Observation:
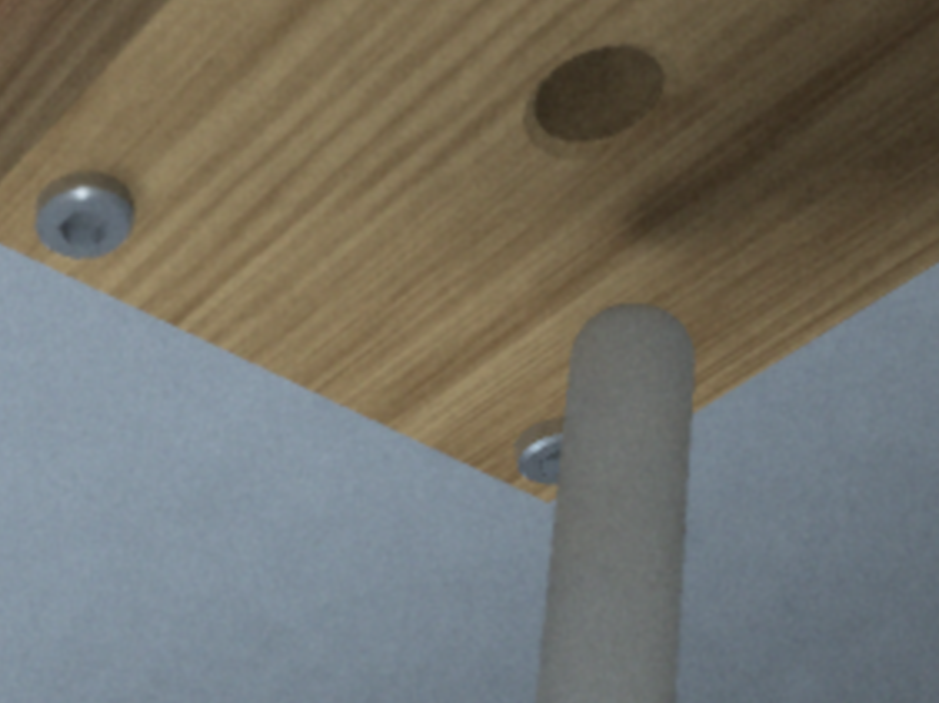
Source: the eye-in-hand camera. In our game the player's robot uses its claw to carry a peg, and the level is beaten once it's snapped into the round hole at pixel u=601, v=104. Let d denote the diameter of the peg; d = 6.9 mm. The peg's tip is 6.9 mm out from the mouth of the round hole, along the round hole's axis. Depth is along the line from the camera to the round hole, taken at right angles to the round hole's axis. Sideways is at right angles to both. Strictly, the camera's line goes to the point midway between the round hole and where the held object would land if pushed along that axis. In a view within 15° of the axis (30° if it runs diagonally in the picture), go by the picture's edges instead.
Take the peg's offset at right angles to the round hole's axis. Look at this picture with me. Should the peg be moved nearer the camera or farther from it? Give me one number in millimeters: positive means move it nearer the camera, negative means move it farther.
+10.9 mm
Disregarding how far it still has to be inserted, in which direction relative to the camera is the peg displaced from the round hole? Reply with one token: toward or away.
away
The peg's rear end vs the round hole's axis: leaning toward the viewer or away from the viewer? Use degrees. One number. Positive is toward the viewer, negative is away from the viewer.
-0.5
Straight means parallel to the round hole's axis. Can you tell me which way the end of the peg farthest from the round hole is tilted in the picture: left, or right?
Left
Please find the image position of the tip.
[635, 314]
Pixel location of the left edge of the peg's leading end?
[608, 316]
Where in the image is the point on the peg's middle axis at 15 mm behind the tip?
[618, 531]
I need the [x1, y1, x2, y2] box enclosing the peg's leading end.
[607, 298, 663, 329]
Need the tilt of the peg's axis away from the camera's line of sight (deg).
54.3
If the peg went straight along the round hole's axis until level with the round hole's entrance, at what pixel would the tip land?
[608, 232]
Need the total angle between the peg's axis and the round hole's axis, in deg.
17.1
